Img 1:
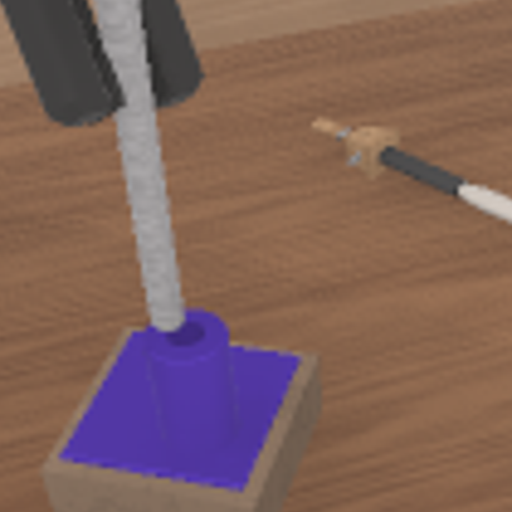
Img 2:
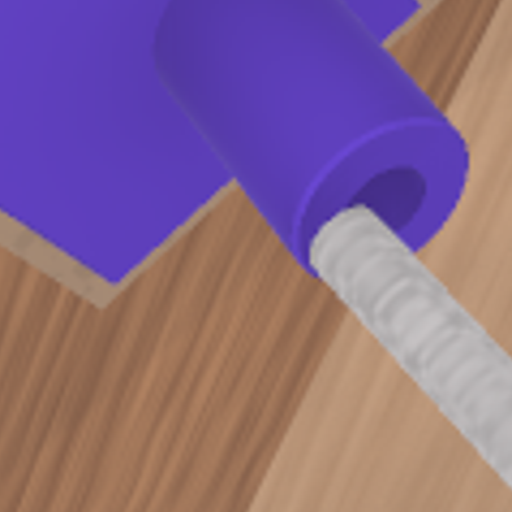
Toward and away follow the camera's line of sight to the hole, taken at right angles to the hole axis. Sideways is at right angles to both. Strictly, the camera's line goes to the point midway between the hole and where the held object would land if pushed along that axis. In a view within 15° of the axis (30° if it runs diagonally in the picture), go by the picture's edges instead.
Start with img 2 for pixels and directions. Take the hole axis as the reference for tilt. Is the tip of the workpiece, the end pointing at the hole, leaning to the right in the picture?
No

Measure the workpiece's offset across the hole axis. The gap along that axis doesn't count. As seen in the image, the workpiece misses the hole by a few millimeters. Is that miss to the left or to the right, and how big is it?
To the left, 4 mm

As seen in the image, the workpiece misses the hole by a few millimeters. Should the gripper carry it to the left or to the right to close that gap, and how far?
To the right, 4 mm

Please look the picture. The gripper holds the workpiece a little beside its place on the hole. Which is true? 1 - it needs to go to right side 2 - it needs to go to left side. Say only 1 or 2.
1

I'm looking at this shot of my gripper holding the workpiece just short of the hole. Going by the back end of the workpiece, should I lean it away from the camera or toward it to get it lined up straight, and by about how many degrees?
Toward the camera, 5°

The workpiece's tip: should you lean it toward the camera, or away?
away

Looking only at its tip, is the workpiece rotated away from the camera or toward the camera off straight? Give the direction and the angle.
Toward the camera, 5°

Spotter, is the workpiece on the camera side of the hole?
Yes

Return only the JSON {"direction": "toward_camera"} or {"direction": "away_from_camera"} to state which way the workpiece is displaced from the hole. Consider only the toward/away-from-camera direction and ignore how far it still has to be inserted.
{"direction": "toward_camera"}
